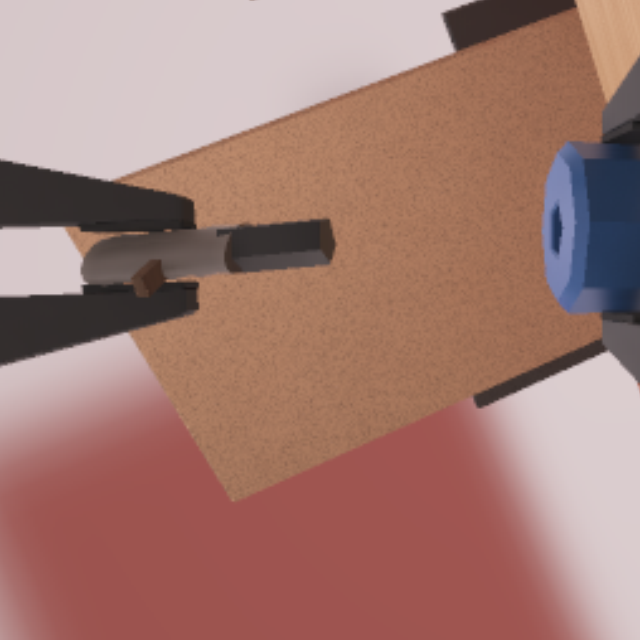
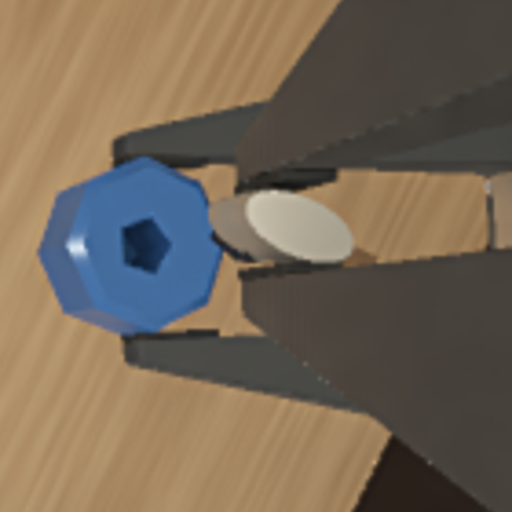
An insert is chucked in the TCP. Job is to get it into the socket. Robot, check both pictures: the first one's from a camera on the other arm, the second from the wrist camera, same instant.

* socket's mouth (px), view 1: (555, 229)
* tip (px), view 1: (327, 239)
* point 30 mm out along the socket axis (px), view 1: (405, 227)
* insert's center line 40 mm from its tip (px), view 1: (130, 258)
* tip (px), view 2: (238, 231)
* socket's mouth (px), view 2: (146, 245)
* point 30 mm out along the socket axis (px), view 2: (218, 227)
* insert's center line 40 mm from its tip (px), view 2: (290, 227)
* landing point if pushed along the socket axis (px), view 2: (127, 257)
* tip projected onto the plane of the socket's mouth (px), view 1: (551, 242)
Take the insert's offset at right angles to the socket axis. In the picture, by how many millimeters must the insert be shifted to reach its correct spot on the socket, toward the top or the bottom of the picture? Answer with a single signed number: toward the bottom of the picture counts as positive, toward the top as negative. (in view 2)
-1.5 mm
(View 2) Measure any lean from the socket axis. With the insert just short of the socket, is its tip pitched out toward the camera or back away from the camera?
Back away from the camera
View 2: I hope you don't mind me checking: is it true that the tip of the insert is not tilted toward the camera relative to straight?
Yes
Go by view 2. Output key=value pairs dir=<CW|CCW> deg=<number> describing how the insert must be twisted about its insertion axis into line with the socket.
dir=CCW deg=25
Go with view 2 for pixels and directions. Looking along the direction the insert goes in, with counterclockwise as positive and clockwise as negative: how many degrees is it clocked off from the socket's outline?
-25°
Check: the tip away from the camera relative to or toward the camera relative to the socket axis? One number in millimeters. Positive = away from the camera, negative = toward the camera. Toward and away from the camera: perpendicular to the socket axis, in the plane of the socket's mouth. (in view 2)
-4.6
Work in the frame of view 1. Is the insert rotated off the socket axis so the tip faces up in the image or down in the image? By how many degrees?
up, 6°
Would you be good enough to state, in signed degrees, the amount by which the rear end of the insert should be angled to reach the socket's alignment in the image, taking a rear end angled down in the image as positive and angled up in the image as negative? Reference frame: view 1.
-6°
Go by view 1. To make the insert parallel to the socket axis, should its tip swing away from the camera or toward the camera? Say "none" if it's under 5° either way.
away
